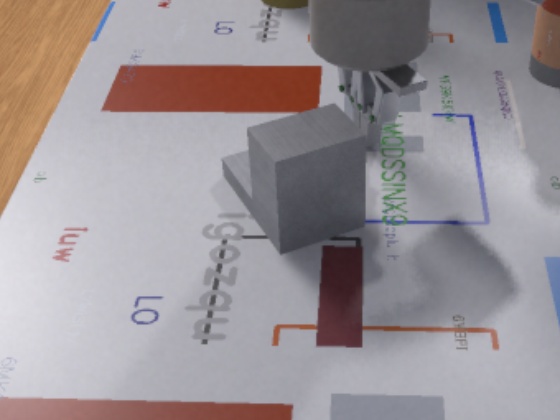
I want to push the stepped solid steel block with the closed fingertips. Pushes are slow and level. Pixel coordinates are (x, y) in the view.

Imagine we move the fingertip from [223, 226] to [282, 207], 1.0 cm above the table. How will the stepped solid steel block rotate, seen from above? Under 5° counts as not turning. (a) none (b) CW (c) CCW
a

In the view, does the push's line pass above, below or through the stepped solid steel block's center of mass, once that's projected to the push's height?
Through it

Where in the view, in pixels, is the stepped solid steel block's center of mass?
[300, 177]
